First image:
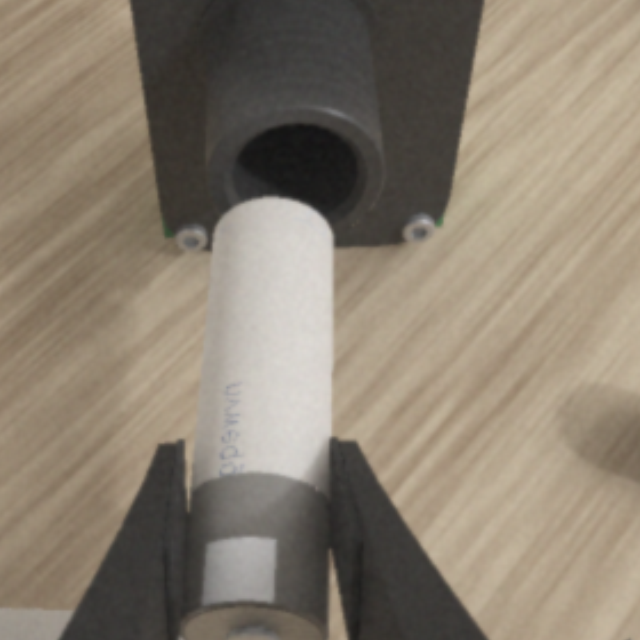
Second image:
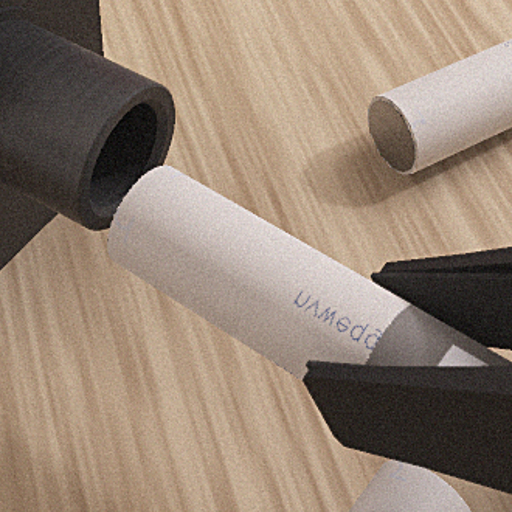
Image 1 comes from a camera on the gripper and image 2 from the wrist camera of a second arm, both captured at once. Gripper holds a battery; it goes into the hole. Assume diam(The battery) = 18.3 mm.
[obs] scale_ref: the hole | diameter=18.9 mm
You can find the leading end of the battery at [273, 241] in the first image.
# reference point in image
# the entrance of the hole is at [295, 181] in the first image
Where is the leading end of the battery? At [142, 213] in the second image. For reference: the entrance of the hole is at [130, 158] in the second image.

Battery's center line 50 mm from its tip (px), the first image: [258, 526]
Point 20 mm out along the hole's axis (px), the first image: [301, 282]
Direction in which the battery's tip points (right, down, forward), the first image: [0.05, -0.85, 0.52]
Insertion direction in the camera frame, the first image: [-0.01, -0.85, 0.52]
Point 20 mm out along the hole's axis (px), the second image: [230, 209]
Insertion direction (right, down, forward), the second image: [-0.85, -0.38, 0.38]
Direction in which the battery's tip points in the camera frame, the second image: [-0.81, -0.41, 0.42]
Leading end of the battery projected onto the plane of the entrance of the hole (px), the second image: [119, 201]
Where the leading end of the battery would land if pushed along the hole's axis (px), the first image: [272, 219]

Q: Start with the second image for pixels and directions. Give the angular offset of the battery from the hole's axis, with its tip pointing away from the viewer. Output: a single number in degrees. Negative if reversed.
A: 2

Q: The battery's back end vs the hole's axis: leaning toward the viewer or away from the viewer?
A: Toward

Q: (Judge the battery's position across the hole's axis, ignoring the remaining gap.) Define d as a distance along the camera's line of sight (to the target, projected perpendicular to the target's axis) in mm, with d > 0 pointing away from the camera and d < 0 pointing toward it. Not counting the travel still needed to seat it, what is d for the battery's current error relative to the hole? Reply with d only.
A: 4.0

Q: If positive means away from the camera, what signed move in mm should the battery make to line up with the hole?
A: -4.0 mm

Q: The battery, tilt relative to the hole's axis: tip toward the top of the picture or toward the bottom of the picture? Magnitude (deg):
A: Up, 3 deg

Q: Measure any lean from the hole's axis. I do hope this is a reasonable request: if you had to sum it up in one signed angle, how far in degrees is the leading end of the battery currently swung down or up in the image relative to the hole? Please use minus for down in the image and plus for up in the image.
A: +3°
